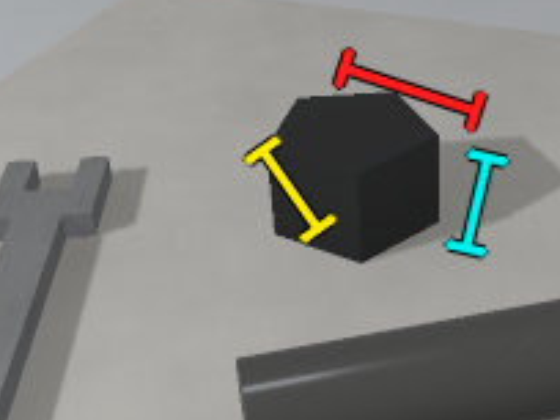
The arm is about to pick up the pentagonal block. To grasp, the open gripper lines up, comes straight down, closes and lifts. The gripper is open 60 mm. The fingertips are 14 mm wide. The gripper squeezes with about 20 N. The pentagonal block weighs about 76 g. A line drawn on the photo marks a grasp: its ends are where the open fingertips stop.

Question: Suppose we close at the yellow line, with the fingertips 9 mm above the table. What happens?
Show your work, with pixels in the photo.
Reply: Open fingertips: (262, 150) and (318, 228)
Way in: a finger hits the pentagonal block at (332, 157).
Answer: A finger hits the pentagonal block on the way in.
